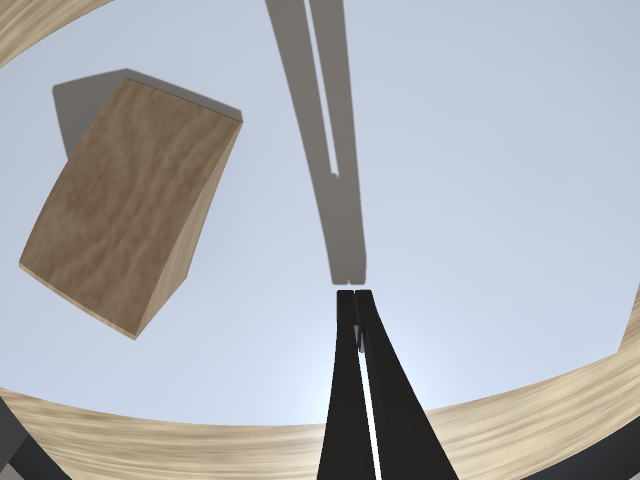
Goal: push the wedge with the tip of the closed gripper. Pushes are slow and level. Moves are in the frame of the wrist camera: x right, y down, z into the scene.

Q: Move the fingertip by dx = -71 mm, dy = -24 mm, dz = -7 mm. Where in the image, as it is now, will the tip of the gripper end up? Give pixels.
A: [157, 236]

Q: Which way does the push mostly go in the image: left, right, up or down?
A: left

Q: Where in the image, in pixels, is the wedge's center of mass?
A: [126, 212]

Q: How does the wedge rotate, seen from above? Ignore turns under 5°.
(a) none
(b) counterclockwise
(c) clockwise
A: c
